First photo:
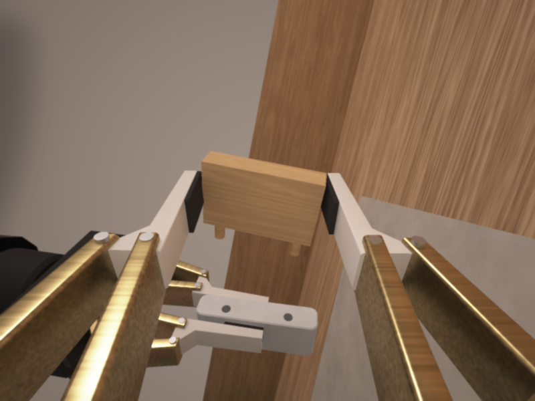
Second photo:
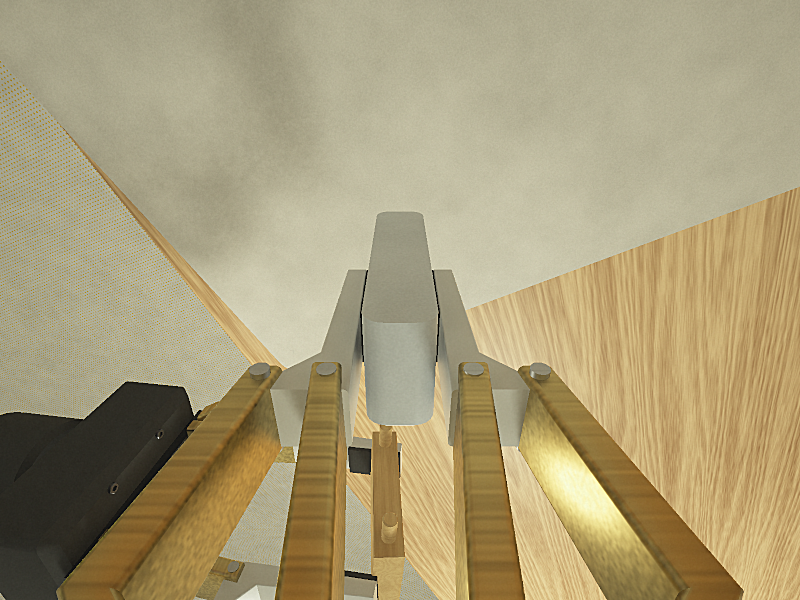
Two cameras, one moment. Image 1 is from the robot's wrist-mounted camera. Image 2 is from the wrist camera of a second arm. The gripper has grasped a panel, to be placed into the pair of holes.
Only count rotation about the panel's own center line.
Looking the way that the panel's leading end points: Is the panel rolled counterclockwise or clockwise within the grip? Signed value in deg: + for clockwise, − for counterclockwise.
12.2

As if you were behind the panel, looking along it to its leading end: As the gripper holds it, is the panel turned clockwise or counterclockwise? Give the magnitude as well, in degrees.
Clockwise, 12.2°

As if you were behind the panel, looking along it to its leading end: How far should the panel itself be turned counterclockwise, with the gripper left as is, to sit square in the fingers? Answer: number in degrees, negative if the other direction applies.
12.2

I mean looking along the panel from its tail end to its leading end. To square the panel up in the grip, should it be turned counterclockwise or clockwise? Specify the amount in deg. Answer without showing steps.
Counterclockwise, 12.2°
